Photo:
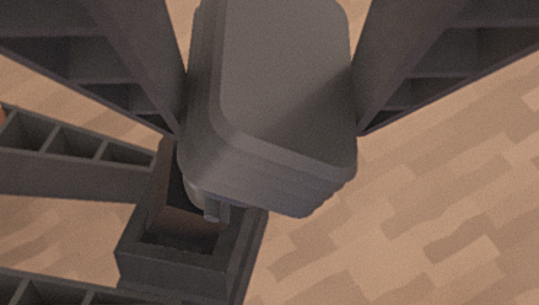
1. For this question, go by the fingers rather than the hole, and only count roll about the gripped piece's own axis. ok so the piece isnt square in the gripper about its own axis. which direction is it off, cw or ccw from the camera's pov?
cw

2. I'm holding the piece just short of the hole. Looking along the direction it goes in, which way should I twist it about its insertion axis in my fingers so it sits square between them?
Counterclockwise

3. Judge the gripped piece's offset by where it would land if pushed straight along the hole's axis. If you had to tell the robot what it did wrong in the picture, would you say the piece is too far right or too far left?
I'd say it's too far left.

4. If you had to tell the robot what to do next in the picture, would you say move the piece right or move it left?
I'd say move it right.

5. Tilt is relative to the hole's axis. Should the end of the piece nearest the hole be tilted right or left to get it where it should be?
right

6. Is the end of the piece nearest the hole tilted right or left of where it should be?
left

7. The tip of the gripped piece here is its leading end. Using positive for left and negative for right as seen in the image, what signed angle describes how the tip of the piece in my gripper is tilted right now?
27°

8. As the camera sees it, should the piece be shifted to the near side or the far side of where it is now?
the far side

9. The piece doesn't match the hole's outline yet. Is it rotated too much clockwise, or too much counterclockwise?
It's rotated too much counterclockwise.

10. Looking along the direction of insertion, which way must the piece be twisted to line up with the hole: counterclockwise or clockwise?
clockwise

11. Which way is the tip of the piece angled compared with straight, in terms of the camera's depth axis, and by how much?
Away from the camera, 14°
